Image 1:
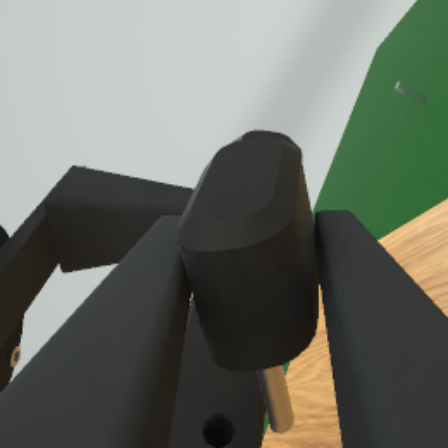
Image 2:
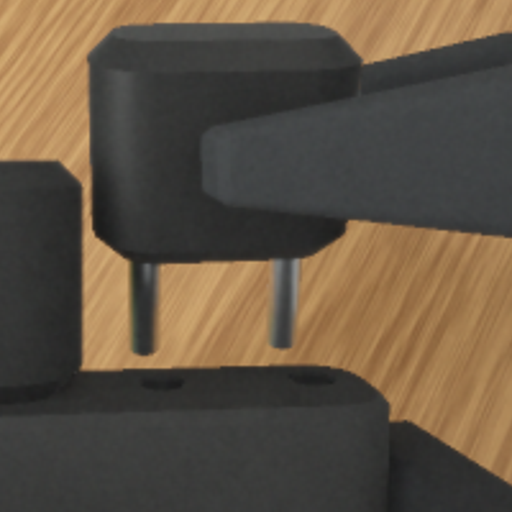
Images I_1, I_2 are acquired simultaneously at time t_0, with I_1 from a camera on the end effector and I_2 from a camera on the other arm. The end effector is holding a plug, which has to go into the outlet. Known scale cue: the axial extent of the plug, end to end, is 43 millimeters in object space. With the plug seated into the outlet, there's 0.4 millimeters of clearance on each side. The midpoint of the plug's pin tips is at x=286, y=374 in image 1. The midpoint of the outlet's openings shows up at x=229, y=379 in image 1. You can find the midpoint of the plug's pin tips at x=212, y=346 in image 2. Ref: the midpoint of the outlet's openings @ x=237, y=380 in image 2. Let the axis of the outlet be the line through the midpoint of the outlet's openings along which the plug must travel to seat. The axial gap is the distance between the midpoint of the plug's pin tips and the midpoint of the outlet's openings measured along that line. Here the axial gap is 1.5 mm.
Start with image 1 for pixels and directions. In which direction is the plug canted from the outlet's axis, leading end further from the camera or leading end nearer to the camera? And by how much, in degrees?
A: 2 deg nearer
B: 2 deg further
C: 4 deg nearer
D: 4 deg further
A
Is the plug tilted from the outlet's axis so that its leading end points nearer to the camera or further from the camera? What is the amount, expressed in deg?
nearer, 2 deg
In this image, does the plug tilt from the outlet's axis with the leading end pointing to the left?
no
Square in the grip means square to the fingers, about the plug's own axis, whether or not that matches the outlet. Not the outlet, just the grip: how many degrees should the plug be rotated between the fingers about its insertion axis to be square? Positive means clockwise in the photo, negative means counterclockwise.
-8°
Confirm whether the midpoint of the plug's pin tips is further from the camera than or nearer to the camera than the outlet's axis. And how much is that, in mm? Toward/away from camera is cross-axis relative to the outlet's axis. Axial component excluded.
further, 1.2 mm
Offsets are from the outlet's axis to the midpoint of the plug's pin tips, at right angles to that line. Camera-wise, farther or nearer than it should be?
Farther
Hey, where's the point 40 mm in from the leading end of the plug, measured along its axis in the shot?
x=245, y=190
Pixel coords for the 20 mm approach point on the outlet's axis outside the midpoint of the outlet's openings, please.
x=239, y=293
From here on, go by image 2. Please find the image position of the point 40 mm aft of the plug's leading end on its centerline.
x=222, y=58
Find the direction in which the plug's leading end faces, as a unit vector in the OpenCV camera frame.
[0.00, 0.94, 0.34]
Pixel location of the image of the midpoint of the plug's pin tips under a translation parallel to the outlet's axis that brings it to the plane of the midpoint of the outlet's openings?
x=212, y=357
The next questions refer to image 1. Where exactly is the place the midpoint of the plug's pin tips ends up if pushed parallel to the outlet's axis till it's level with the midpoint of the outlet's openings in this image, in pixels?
x=286, y=380
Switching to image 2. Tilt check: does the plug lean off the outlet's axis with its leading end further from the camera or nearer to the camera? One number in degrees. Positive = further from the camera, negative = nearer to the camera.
17
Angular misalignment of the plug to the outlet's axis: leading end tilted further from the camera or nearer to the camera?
further
